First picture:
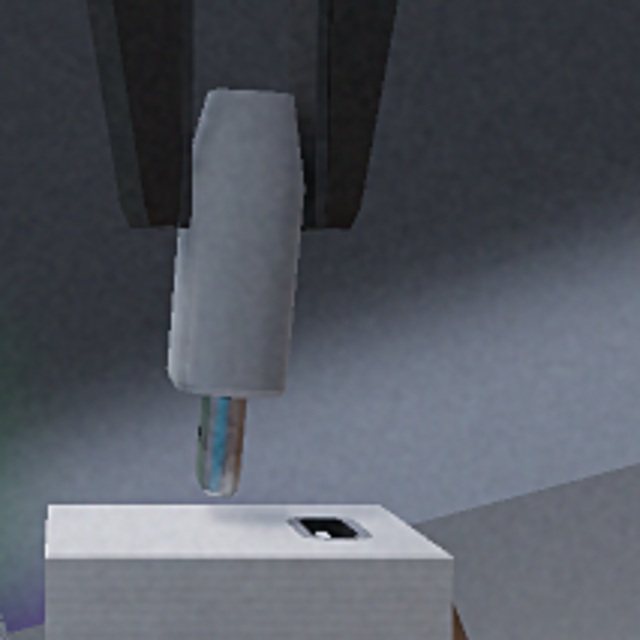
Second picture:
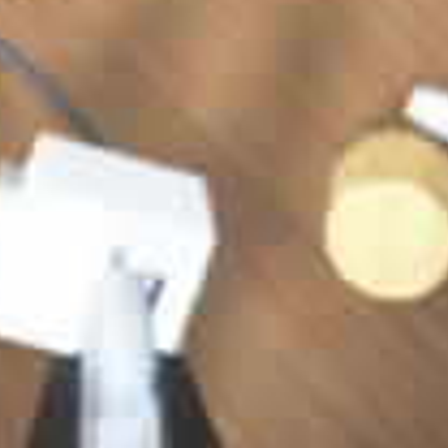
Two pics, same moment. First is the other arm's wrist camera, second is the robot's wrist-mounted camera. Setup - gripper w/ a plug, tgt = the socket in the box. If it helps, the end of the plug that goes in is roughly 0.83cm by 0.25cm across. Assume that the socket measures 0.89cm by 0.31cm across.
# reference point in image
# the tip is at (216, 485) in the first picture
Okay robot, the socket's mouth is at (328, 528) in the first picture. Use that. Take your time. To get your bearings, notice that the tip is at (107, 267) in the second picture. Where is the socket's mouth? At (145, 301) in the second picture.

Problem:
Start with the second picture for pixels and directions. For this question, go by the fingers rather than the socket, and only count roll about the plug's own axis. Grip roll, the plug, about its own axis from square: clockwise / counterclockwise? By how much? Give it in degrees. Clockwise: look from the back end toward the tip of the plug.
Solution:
Clockwise, 17°
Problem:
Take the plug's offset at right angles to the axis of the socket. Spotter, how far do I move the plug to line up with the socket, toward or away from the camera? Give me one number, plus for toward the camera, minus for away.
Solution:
-7.2 mm
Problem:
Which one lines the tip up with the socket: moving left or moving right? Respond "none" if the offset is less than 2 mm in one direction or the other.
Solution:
Right
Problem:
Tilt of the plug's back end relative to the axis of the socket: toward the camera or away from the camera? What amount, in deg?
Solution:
Away, 5°
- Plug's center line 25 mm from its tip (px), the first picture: (247, 122)
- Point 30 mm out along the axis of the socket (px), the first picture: (335, 73)
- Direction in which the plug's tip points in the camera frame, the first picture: [-0.07, 0.98, 0.16]
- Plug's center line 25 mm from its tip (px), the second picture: (123, 406)
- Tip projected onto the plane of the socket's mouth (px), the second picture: (106, 258)
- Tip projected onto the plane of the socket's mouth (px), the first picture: (215, 517)
